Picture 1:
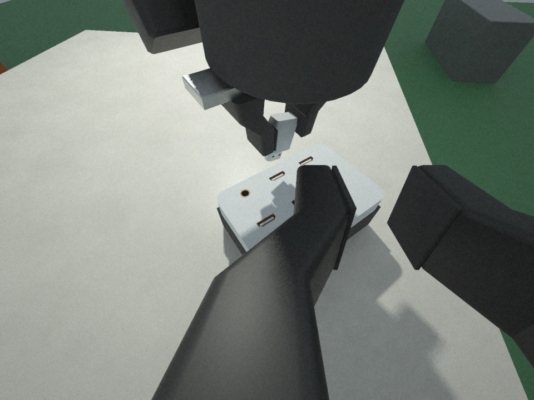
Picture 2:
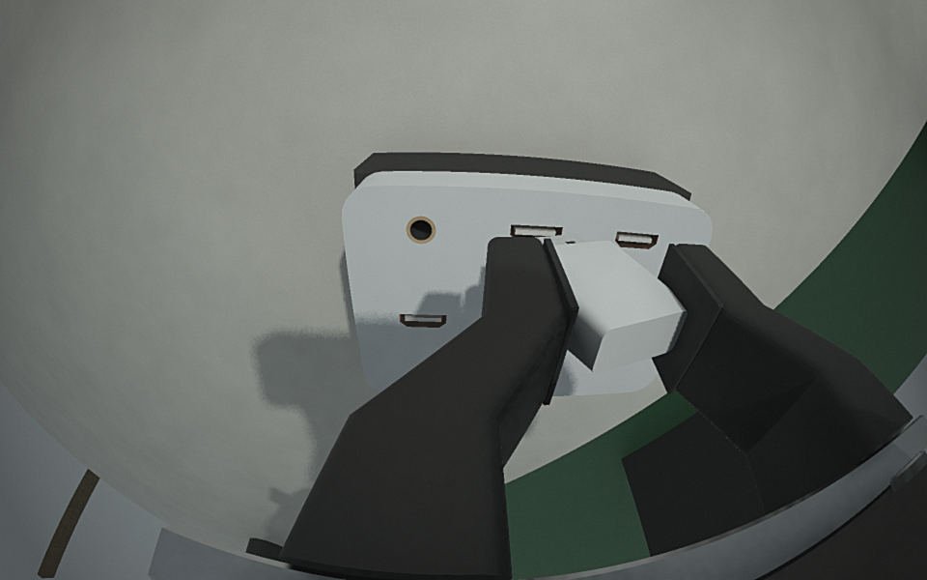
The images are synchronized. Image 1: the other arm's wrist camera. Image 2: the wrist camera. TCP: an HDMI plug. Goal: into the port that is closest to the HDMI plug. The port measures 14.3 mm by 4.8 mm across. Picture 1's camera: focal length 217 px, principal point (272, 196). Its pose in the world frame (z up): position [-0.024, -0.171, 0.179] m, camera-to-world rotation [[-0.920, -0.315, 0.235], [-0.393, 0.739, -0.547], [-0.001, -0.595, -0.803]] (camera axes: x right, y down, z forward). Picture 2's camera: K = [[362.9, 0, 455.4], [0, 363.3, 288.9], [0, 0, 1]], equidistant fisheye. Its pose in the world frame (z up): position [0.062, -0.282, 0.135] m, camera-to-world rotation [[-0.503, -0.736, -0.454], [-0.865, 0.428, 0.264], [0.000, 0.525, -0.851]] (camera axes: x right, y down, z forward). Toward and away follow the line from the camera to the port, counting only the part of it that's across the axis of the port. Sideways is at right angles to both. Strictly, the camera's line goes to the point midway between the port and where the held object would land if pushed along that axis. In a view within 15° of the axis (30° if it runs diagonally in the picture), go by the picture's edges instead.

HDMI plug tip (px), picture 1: (273, 158)
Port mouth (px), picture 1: (277, 176)
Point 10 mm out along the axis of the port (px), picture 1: (277, 167)
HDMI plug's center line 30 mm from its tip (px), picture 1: (282, 122)
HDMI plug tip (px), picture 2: (548, 244)
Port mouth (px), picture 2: (536, 234)
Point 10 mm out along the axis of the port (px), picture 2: (544, 250)
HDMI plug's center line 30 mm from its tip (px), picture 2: (628, 326)
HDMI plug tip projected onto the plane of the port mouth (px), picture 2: (533, 218)
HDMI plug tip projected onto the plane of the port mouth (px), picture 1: (273, 173)

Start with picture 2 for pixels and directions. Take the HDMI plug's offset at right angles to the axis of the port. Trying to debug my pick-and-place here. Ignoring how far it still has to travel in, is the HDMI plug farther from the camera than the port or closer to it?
Closer

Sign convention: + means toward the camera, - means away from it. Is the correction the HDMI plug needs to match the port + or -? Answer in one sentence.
The correction is -.

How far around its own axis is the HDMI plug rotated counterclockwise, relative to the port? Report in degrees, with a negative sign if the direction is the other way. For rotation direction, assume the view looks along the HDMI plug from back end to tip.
+2

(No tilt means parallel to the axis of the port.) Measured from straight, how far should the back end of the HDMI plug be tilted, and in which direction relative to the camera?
8°, toward the camera

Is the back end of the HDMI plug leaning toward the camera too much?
No
